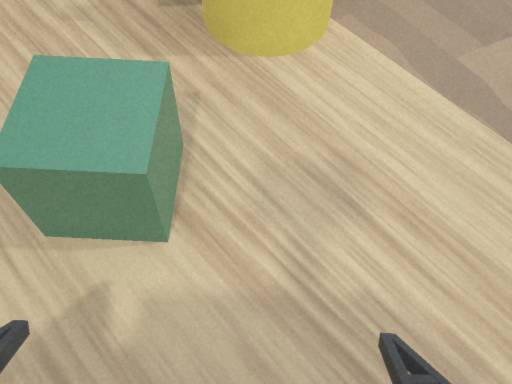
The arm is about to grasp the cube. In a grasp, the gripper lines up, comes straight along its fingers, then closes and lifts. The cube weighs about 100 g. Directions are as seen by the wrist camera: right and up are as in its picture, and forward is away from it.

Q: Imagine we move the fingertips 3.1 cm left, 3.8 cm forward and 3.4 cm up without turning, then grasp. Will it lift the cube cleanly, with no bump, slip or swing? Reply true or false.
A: false

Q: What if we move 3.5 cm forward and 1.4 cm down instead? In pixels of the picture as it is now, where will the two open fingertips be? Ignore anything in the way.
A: (82, 339) and (350, 348)

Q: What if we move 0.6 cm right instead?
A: (51, 327) and (401, 339)
